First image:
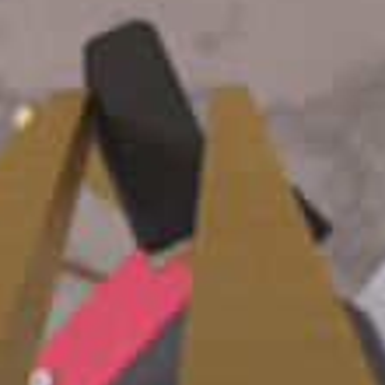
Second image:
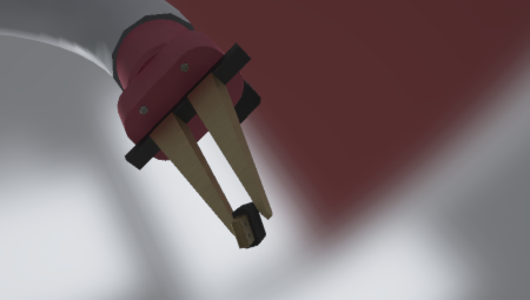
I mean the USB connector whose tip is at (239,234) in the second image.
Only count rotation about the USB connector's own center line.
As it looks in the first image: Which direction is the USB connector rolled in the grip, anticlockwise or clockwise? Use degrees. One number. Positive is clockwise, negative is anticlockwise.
-24.5
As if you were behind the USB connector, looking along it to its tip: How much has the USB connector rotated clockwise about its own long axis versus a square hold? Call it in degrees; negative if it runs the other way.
-24.5
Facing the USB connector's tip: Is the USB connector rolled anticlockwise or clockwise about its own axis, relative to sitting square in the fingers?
Clockwise
